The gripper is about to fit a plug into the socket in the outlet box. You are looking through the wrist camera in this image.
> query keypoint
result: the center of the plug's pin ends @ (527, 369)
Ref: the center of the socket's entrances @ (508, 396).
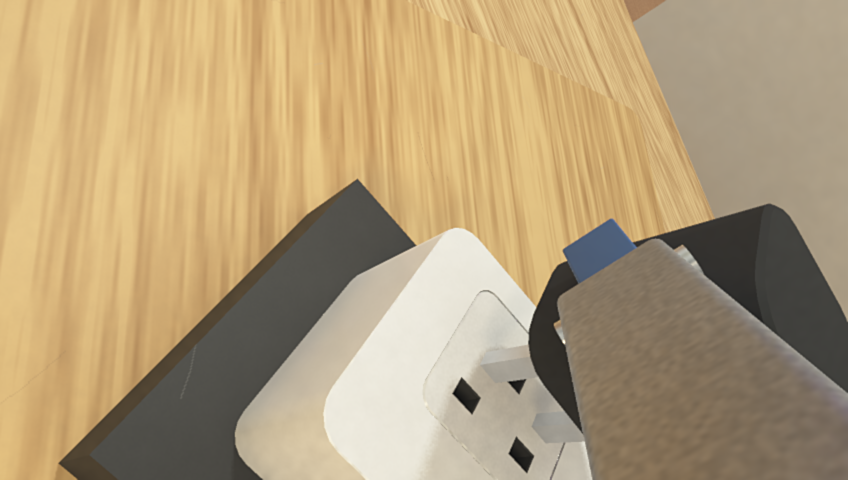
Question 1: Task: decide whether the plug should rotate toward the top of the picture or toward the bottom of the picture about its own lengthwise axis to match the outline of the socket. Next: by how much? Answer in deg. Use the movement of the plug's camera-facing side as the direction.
1.2° up
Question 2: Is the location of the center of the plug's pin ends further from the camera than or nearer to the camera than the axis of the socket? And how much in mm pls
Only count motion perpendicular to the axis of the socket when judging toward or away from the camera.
1.0 mm further
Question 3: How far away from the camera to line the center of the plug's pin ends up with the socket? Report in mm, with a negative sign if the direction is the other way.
-1.0
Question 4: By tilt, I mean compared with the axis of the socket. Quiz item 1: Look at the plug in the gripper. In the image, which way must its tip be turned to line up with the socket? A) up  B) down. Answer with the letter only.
B
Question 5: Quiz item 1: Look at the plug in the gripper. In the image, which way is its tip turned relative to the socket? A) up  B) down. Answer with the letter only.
A
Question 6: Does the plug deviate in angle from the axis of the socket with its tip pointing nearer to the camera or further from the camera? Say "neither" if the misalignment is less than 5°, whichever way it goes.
neither
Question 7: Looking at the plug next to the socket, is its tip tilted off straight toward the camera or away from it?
Its tip is tilted off toward the camera.
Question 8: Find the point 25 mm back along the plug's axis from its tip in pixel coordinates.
(615, 356)
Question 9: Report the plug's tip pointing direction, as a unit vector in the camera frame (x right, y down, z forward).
[-0.68, 0.26, 0.69]
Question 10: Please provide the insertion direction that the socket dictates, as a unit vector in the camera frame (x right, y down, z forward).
[-0.62, 0.31, 0.72]
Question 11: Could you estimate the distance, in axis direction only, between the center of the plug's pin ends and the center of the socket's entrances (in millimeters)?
7.4
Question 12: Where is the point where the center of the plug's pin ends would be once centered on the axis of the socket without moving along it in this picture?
(530, 392)
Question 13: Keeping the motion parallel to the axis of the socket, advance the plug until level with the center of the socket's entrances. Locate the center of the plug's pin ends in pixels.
(506, 373)
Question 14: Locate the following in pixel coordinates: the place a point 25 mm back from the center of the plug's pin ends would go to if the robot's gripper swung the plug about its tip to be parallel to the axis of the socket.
(610, 351)
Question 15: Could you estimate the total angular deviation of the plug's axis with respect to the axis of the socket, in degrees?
4.9
